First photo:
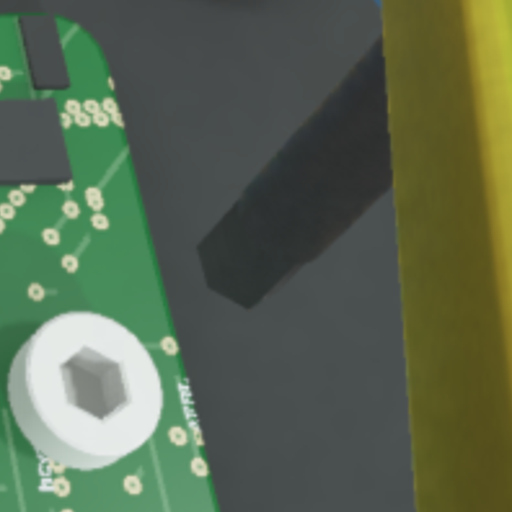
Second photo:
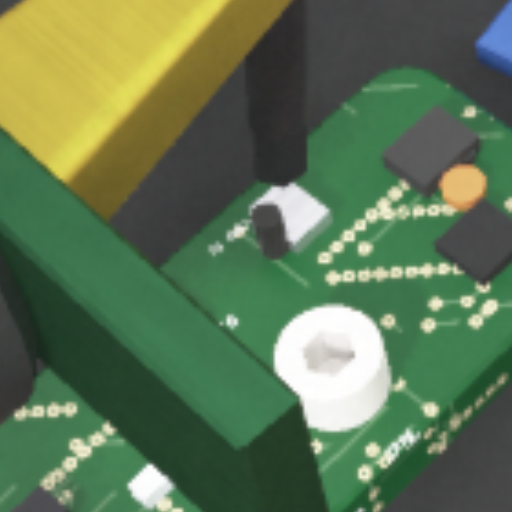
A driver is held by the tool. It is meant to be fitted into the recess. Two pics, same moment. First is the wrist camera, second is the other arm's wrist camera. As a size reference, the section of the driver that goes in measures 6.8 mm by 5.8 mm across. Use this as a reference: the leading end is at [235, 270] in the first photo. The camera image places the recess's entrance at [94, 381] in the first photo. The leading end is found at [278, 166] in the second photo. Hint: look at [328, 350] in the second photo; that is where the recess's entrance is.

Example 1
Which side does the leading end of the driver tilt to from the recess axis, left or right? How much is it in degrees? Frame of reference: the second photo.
9° left
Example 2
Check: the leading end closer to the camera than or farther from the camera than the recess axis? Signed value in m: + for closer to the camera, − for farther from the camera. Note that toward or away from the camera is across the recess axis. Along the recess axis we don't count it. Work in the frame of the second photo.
0.000
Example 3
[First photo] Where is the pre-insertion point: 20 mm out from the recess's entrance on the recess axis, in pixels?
[147, 338]
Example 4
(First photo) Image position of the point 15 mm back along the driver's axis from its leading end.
[308, 193]
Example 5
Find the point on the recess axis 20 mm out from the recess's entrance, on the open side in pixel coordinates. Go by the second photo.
[304, 271]
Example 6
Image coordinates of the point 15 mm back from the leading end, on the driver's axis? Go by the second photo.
[277, 88]
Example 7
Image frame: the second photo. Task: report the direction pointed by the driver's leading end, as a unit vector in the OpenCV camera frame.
[-0.16, 0.58, 0.80]
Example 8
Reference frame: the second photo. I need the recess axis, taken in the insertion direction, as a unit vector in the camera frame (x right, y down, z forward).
[-0.01, 0.55, 0.83]
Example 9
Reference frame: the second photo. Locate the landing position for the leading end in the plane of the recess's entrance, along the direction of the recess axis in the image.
[332, 352]
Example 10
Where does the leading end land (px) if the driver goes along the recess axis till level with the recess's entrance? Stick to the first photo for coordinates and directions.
[99, 378]
